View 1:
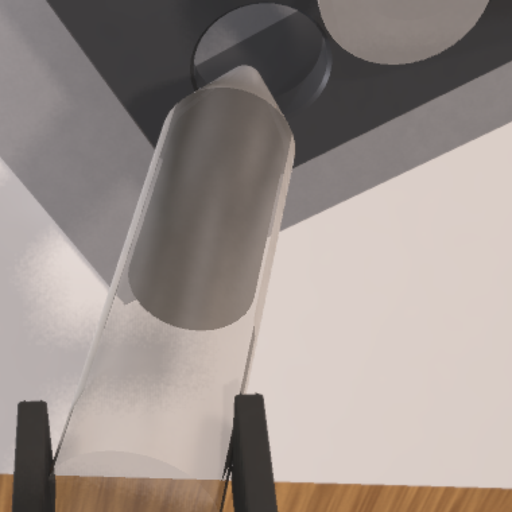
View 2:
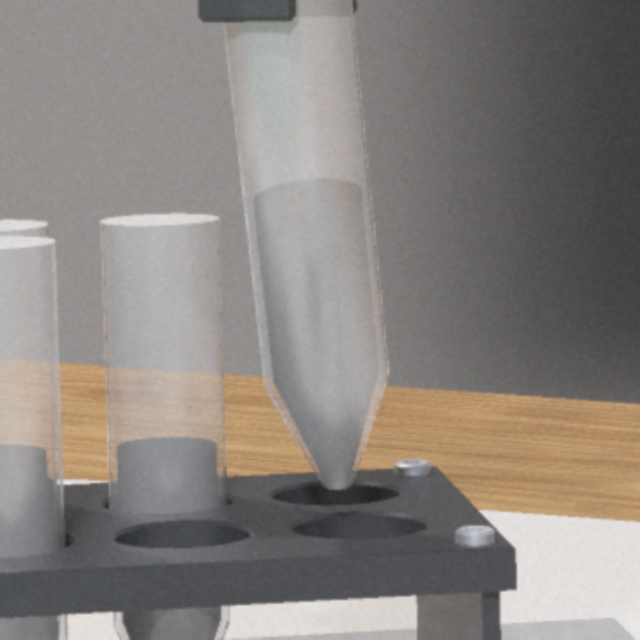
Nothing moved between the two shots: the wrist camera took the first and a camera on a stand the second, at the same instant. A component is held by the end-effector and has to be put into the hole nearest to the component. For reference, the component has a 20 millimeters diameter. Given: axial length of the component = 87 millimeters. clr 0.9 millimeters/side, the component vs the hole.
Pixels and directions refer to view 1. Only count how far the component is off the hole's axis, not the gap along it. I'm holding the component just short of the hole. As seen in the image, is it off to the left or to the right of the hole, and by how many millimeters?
To the left, 2.8 mm
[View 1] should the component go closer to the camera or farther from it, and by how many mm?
farther from the camera, 2.9 mm
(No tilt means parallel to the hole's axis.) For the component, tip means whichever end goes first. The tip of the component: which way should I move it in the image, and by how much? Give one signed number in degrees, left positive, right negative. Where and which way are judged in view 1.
13°
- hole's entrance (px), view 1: (260, 66)
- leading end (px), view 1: (245, 79)
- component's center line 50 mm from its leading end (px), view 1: (189, 288)
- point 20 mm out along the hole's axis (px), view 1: (272, 138)
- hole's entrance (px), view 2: (360, 524)
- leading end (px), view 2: (338, 483)
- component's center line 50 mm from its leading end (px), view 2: (306, 188)
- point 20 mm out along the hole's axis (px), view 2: (357, 402)
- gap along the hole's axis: 7.3 mm
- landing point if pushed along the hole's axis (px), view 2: (339, 527)
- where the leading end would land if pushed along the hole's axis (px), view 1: (241, 54)
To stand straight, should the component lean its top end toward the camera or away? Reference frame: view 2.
away
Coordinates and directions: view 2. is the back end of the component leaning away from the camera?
no
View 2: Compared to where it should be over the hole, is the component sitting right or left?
left
